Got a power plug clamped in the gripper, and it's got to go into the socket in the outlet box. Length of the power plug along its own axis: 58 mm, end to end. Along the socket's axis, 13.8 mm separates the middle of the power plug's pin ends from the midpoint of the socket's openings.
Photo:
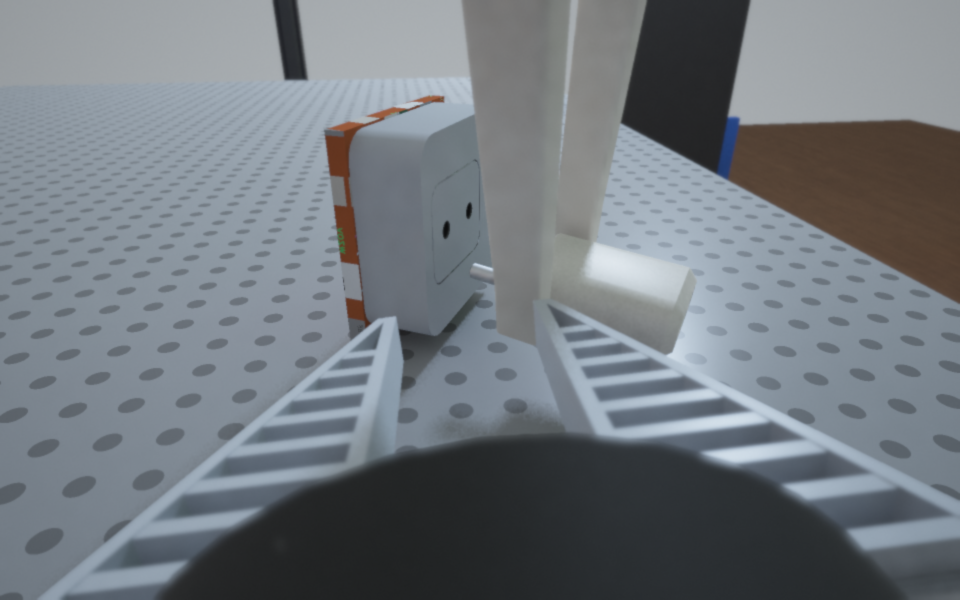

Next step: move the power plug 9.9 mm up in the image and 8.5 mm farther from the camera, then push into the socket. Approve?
Not yet. Tilt the power plug's tail end 8° up in the image and 3° farther from the camera, pivoting on its tip. Roll it 4° clockwise, as seen from its tail end. Then make that move, and push it straight in.

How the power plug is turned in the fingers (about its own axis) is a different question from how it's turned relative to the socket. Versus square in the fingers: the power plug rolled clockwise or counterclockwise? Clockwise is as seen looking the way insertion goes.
clockwise
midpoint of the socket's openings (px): (458, 219)
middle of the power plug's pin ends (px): (486, 256)
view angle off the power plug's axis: 69°
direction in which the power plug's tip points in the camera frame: [-0.89, -0.29, 0.35]
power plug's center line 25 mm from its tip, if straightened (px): (569, 268)
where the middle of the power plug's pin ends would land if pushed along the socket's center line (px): (444, 250)
